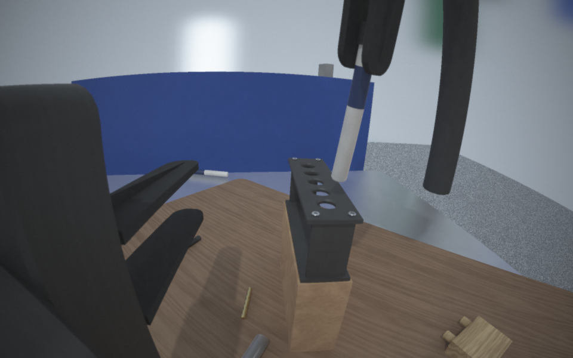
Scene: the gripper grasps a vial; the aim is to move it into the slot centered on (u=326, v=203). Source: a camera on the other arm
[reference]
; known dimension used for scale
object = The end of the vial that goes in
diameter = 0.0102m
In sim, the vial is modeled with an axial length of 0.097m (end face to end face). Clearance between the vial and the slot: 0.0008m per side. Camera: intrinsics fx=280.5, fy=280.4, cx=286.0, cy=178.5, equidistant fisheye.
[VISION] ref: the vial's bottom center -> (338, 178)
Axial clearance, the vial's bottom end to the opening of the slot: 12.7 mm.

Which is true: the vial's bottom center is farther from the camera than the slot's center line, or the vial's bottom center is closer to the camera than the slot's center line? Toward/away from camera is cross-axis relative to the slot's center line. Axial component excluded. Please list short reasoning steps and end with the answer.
Bottom at (338, 178), slot at (326, 203)
Gap along the axis ≈ 12.7 mm
Pushed straight in, it lands at (336, 196)
Its miss has a component of 8.4 px farther from the camera
Scale that way ≈ 0.63 px/mm
Offset = 8.4 / 0.63 = 13.3 mm
So: Farther

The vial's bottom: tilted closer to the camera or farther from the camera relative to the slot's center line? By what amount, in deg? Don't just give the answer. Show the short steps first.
If it were straight, the vial would be seen about 71° from end-on
It's seen about 63° from end-on
Its back end leans 71 - 63 = 8° closer to the camera, so its bottom points farther from the camera
So: 8° farther

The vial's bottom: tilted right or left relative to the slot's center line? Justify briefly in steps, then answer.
Bottom at (338, 178)
50 mm back along its center line: (356, 103)
If it were straight, that would be at (347, 100)
The difference has a component of 8.7 px right
At about 1.68 px/mm, that's 8.7 / 1.68 = 5.2 mm
Its back end leans asin(5.2 / 50) = 6° that way, so its bottom points left
So: Left

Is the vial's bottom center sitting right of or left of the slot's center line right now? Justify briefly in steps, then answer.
Bottom at (338, 178), slot at (326, 203)
Gap along the axis ≈ 12.7 mm
Pushed straight in, it lands at (336, 196)
Its miss has a component of 8.2 px right
Scale that way ≈ 1.55 px/mm
Offset = 8.2 / 1.55 = 5.3 mm
So: Right
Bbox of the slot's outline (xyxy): [317, 199, 336, 207]
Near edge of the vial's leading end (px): (338, 181)
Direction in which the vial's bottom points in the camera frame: [-0.13, 0.86, 0.49]
